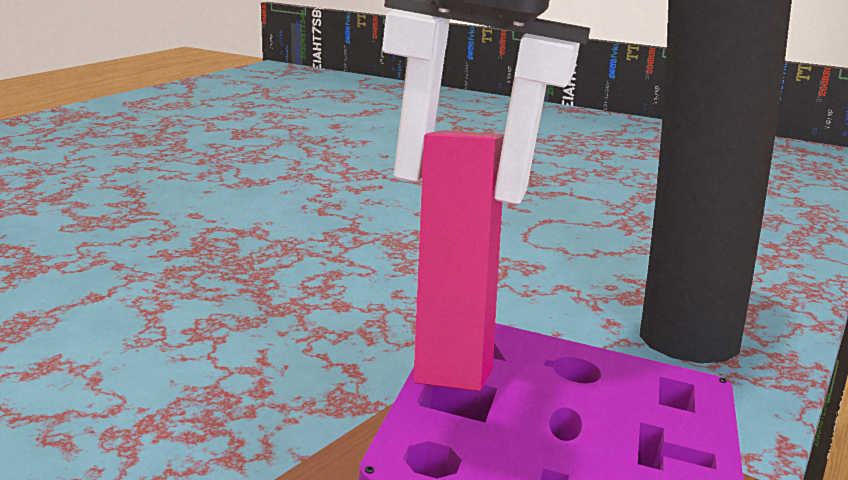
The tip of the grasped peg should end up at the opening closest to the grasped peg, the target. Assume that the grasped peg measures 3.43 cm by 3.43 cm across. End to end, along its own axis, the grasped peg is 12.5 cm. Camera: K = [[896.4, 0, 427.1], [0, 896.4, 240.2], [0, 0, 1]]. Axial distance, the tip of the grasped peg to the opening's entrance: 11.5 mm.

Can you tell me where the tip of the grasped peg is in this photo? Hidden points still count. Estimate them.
(453, 377)
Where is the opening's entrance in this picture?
(459, 396)
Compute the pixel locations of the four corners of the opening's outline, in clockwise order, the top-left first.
(435, 372), (497, 388), (485, 422), (418, 405)
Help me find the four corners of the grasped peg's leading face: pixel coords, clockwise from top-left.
(430, 364), (490, 371), (479, 391), (415, 383)
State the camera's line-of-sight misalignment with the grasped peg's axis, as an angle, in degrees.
71 deg
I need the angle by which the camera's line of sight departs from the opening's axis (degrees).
58 deg
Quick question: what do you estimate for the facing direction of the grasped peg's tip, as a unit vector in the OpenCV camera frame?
[-0.04, 0.98, 0.18]
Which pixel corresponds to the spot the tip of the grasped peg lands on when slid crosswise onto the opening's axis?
(462, 377)
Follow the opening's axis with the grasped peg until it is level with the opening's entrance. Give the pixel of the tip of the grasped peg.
(450, 396)
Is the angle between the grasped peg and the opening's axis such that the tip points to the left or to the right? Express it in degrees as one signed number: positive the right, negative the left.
6
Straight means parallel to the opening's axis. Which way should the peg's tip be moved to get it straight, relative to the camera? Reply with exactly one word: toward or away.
away
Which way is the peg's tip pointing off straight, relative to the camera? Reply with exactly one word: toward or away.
toward
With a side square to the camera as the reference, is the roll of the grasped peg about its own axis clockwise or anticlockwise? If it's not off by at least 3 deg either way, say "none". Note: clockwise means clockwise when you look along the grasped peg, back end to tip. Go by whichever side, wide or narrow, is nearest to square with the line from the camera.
Clockwise
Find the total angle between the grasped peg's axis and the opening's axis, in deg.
14 deg
